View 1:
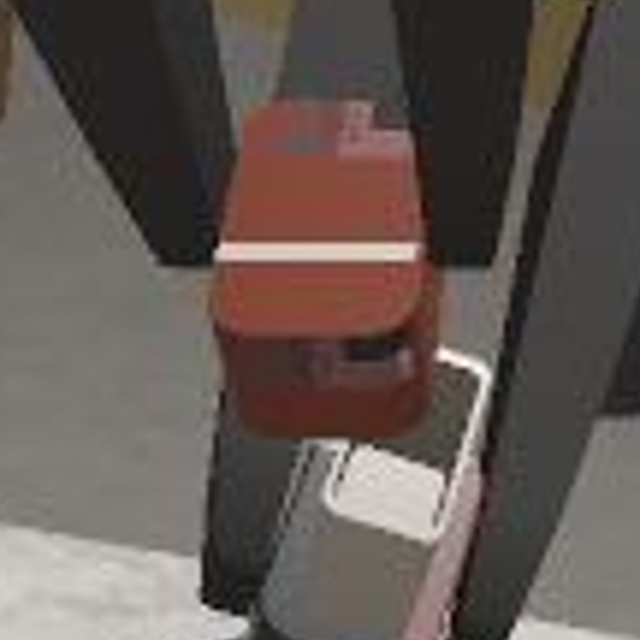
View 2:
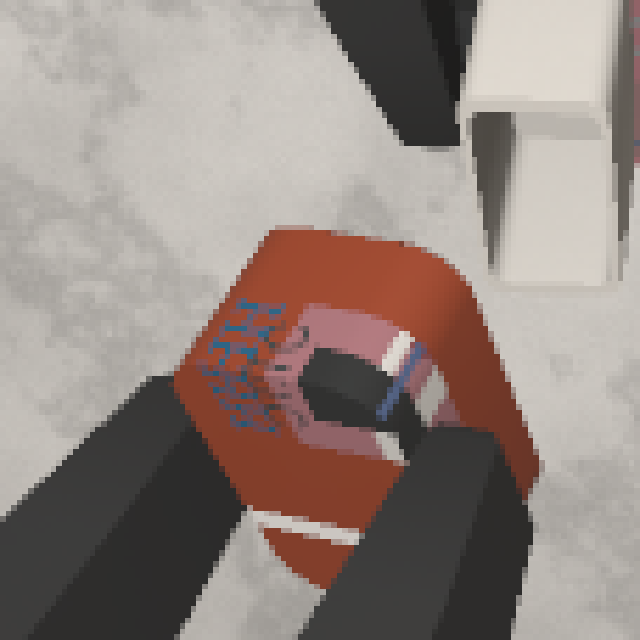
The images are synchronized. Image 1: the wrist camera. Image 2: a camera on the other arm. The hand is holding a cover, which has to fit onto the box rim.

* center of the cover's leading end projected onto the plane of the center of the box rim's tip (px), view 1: [317, 419]
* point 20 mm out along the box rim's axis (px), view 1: [455, 295]
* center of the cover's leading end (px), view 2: [410, 359]

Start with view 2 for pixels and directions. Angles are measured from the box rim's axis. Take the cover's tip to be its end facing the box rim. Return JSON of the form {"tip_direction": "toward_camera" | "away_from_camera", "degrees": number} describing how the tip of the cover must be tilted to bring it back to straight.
{"tip_direction": "away_from_camera", "degrees": 4.6}

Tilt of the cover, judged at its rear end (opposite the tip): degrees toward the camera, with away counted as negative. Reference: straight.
-4.6°
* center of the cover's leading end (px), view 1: [344, 319]
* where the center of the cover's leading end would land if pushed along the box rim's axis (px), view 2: [438, 214]

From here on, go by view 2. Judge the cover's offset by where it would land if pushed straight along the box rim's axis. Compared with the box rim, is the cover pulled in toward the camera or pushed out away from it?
Pushed out

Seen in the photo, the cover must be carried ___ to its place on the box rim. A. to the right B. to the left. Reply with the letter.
A
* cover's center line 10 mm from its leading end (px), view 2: [349, 466]
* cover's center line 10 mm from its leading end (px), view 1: [331, 236]

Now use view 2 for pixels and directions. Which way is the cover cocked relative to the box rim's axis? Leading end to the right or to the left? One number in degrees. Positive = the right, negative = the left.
15.9

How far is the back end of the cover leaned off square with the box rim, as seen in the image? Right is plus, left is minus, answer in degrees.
-15.9°
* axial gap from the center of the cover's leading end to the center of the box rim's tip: 14.6 mm
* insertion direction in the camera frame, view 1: [-0.28, 0.59, 0.76]
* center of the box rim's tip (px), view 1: [409, 433]

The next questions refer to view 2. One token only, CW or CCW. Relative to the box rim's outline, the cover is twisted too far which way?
CCW

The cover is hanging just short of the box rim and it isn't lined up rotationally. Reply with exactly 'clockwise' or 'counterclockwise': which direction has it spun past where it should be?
counterclockwise
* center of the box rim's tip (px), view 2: [543, 202]
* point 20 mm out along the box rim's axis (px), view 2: [512, 407]
